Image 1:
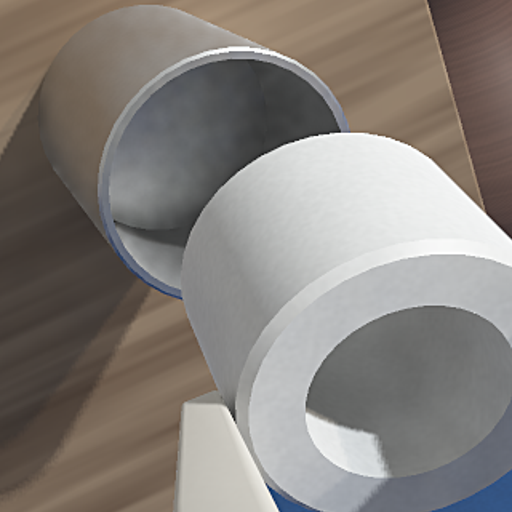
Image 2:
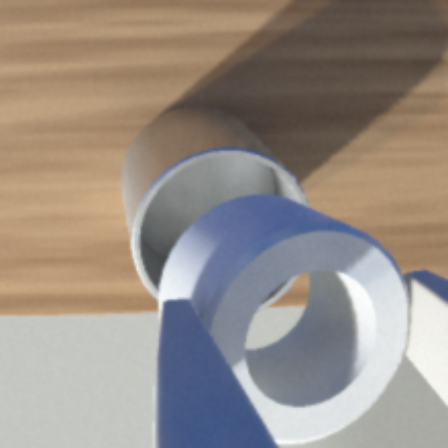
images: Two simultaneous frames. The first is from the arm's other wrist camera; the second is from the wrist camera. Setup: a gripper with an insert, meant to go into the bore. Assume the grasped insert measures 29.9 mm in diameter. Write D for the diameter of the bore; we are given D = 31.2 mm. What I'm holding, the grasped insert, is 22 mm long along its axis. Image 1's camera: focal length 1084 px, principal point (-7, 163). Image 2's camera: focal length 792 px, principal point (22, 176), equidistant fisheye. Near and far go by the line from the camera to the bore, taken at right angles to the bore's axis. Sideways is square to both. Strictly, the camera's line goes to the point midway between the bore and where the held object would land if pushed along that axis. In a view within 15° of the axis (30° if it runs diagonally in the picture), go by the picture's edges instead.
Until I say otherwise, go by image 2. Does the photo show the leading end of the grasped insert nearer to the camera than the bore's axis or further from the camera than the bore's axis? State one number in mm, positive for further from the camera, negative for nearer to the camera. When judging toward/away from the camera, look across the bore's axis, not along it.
-1.0
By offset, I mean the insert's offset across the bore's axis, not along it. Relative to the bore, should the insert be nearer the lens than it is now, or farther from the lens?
Farther
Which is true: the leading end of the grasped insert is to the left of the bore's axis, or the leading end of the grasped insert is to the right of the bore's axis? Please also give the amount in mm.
Right, 0.6 mm
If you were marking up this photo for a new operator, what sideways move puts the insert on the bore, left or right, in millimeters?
Left, 0.6 mm
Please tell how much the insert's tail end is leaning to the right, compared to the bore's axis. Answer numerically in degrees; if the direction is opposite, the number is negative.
+11
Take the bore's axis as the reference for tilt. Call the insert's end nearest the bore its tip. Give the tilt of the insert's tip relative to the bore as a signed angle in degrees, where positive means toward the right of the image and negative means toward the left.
-11°
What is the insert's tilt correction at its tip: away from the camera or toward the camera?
The tip needs 3° toward the camera.
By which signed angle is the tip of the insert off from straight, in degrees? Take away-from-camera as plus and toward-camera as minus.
+3°
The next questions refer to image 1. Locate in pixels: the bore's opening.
(228, 180)
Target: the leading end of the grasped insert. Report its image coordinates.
(323, 264)
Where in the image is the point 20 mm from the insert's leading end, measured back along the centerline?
(403, 384)
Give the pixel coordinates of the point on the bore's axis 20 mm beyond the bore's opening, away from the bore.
(295, 233)
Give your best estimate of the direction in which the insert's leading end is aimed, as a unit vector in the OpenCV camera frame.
[-0.07, -0.44, 0.90]
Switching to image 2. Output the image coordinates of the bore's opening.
(224, 239)
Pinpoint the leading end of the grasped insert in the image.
(254, 292)
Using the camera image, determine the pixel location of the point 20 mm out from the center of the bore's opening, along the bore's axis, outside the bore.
(246, 283)
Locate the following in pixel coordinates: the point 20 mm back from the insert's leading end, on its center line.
(307, 336)
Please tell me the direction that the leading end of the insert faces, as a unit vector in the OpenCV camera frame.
[-0.07, -0.14, 0.99]
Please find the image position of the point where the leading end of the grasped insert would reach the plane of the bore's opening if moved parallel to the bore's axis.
(225, 232)
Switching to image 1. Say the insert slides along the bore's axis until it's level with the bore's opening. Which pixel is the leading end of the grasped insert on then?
(231, 189)
